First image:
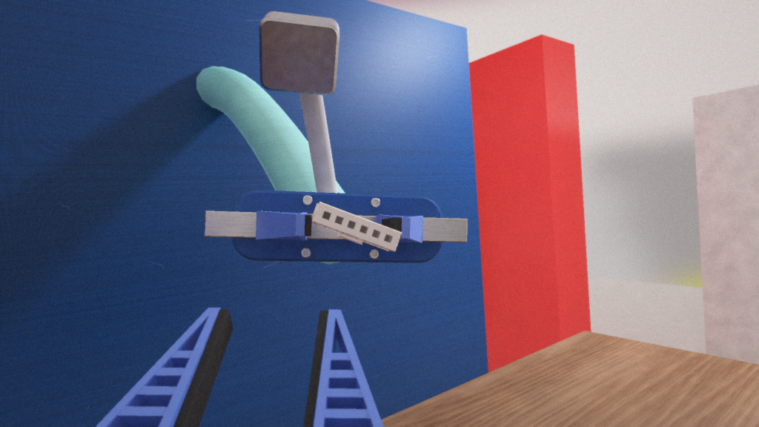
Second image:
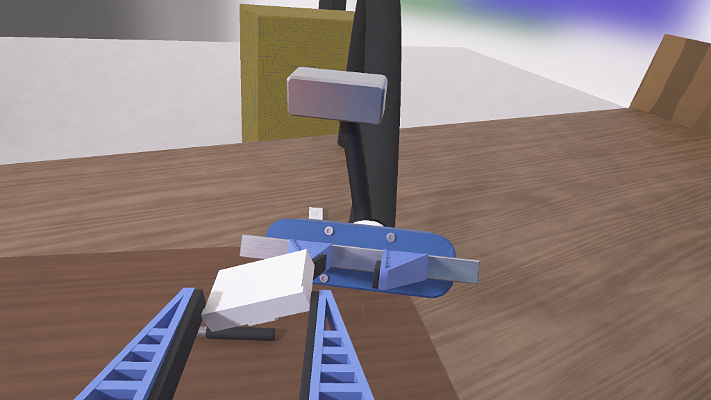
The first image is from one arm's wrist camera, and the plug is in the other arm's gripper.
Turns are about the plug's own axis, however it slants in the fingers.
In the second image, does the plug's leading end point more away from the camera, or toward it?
away
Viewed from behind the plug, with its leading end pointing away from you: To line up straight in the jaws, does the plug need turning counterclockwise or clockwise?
clockwise
